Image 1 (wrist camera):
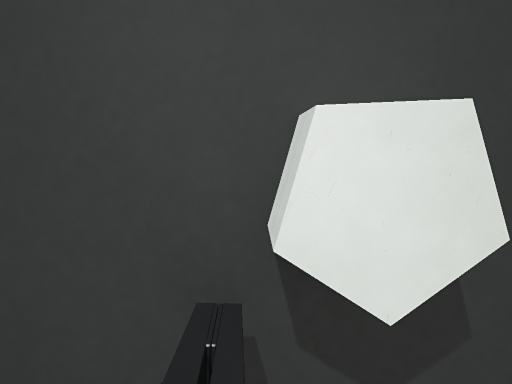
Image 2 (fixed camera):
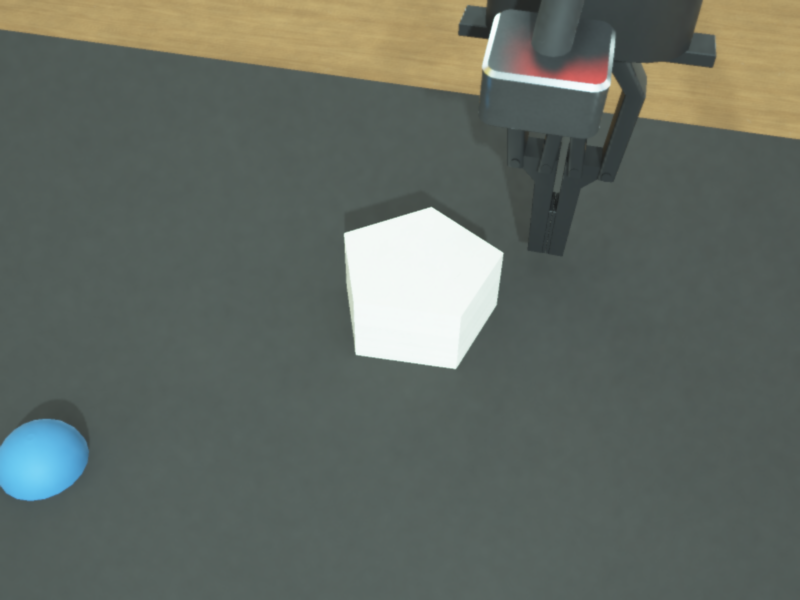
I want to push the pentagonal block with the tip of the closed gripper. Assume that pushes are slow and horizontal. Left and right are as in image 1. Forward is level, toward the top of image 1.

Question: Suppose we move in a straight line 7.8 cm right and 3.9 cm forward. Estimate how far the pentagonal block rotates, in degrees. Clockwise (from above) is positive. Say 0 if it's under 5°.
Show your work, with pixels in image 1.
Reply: The push goes from (218, 322) to (412, 229).
In image 1, it goes mostly right.
The center of mass is at (372, 198).
The push's line passes below the center of mass.
Pushing right, below the center of mass, turns it counterclockwise.
Answer: -38

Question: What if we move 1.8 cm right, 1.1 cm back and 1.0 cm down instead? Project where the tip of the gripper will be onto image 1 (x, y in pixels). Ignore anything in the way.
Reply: (261, 333)

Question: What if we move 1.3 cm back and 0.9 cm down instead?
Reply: (221, 337)
